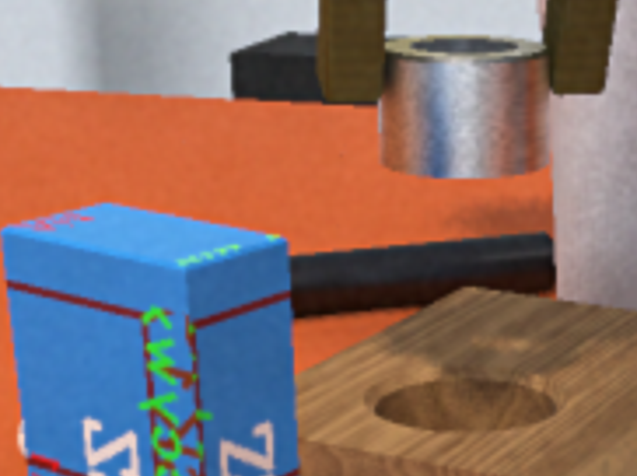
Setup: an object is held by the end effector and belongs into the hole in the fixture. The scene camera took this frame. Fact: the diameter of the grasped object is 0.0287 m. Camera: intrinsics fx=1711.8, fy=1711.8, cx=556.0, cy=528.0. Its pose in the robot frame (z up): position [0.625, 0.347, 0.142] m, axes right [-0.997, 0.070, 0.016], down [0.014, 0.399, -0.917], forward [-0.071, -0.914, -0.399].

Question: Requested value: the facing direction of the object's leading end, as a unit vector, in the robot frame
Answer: [0.00, 0.00, -1.00]
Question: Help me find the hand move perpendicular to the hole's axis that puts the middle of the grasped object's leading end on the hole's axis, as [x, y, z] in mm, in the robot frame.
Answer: [0.0, -0.1, 0.0]
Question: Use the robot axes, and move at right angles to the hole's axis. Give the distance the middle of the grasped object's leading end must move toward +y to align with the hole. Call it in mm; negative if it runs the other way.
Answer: -0.1
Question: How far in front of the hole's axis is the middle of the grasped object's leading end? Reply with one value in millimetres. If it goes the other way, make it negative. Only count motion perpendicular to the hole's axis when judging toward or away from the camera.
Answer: +0.1
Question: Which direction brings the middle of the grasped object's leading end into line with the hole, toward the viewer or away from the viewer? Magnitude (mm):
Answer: away, 0.1 mm
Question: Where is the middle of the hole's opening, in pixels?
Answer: (466, 397)
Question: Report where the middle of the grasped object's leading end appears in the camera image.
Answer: (464, 161)
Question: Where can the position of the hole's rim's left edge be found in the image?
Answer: (374, 397)
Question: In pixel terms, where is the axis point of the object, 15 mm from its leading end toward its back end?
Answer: (464, 70)
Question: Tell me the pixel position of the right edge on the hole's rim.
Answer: (557, 397)
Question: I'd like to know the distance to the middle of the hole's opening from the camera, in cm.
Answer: 30.9 cm
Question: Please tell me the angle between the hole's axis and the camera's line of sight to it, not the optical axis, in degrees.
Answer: 71 degrees
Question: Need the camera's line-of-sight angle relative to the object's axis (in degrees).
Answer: 79 degrees
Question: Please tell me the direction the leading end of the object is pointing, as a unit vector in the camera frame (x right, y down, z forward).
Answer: [-0.02, 0.92, 0.40]
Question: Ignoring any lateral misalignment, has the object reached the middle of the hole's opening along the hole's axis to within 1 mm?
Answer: no
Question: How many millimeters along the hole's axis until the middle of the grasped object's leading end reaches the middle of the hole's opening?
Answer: 42.3 mm
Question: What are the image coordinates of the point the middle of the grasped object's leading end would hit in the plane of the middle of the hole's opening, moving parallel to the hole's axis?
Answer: (465, 397)
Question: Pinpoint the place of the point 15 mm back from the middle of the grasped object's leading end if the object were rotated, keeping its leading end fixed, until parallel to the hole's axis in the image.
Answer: (464, 70)
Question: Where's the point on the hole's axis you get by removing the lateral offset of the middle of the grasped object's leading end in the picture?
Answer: (464, 161)
